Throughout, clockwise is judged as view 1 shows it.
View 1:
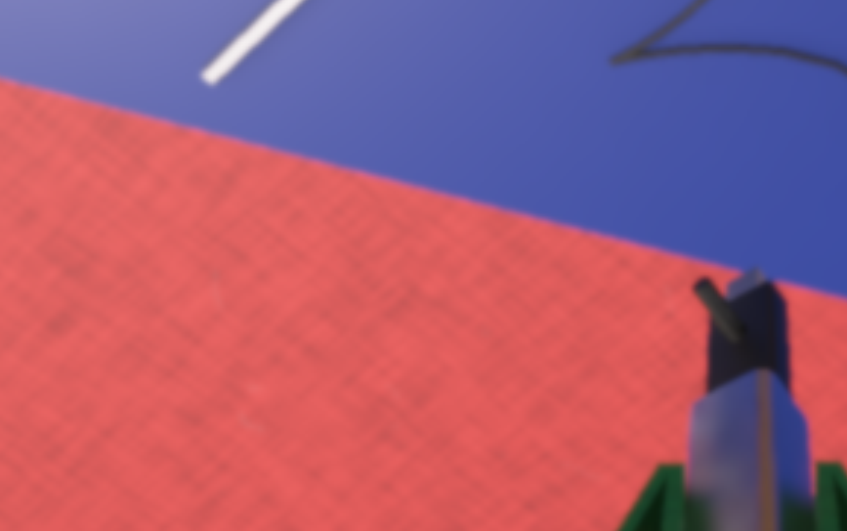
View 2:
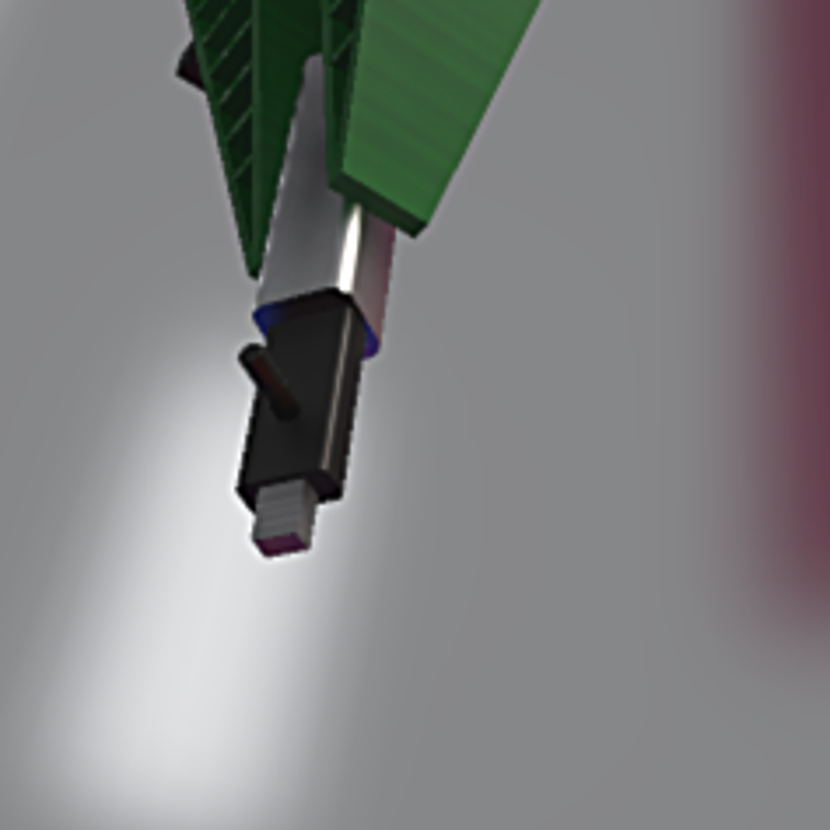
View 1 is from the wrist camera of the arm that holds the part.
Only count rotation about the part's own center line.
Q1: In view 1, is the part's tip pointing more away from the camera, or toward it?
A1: away
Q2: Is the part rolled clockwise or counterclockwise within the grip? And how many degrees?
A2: 31 degrees counterclockwise
